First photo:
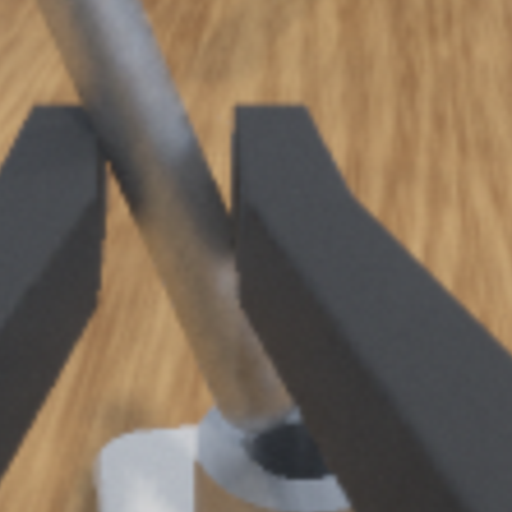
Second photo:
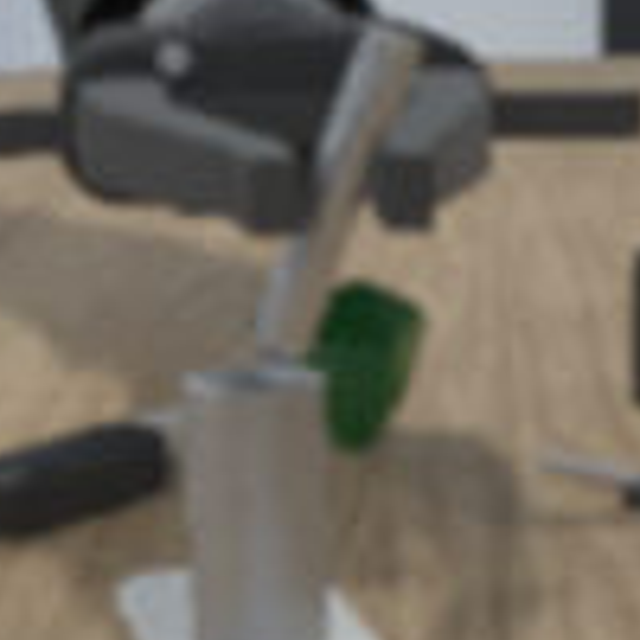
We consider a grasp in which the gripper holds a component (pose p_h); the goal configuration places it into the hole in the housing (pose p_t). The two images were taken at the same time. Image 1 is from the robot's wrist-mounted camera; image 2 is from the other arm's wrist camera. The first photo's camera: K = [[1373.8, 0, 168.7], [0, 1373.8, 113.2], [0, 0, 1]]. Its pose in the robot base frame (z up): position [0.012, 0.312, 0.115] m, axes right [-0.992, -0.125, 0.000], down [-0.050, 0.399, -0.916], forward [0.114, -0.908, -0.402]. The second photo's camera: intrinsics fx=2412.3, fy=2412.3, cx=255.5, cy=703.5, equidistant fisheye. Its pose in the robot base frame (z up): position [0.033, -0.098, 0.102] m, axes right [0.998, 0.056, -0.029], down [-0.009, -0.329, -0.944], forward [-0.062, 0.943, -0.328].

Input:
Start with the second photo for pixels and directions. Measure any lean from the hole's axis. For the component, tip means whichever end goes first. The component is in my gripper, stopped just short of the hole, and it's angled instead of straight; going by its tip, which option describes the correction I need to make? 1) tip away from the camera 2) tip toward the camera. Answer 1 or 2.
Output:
2
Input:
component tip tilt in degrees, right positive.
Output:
-21.7
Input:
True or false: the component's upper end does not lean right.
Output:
false
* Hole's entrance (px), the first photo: (299, 443)
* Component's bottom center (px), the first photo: (270, 423)
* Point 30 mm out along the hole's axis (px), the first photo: (313, 137)
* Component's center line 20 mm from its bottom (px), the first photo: (188, 232)
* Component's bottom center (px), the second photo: (272, 361)
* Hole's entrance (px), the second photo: (252, 379)
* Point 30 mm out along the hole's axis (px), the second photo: (245, 152)
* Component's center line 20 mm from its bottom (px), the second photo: (325, 220)
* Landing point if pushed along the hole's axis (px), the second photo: (272, 378)
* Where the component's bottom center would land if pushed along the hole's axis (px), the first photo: (269, 444)
